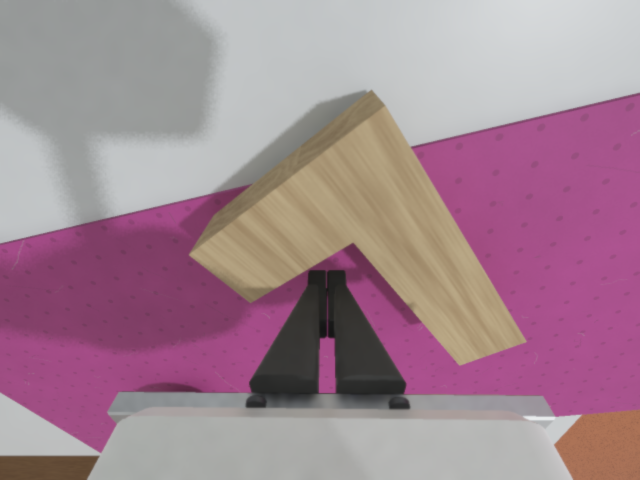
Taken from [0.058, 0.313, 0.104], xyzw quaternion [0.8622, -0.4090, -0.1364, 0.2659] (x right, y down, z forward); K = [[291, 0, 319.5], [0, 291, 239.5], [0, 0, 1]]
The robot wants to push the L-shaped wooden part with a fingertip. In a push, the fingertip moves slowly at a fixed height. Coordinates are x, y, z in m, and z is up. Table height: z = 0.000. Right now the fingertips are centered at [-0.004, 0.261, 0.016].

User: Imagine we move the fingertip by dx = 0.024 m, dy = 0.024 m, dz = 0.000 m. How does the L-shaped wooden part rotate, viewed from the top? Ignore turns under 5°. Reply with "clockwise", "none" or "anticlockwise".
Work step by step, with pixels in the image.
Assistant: The push goes from [326, 278] to [317, 205].
In the image, it goes mostly up.
The center of mass is at [381, 244]. Projected to the push's height, it's at [382, 248].
The push's line passes left of the center of mass.
Pushing up, left of the center of mass, turns it clockwise.
Answer: clockwise

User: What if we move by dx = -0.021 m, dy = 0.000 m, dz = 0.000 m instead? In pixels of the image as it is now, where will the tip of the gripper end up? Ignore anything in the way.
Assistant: [296, 306]

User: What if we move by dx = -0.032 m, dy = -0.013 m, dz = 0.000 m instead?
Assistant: [305, 330]
